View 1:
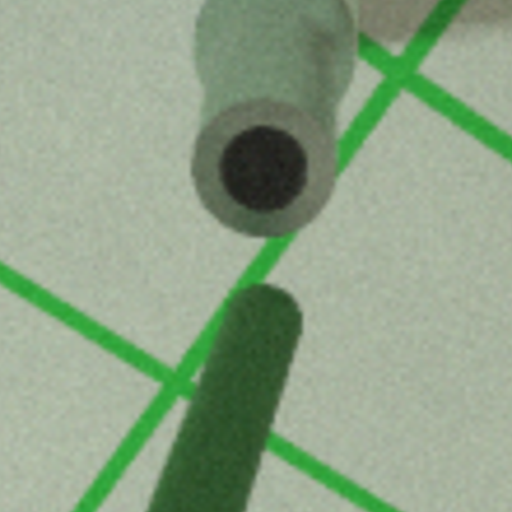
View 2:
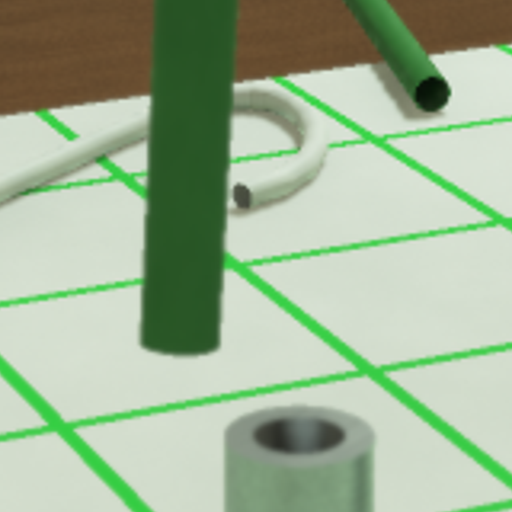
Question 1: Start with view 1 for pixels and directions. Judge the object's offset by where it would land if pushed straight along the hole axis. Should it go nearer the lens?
Yes
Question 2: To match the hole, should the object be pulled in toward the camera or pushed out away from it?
Pulled in
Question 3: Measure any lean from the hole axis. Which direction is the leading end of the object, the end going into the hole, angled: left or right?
right
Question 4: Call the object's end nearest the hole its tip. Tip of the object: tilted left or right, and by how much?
Right by 6°
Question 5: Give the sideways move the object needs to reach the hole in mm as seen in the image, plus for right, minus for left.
-1.3 mm
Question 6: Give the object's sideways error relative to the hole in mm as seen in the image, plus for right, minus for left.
+1.3 mm
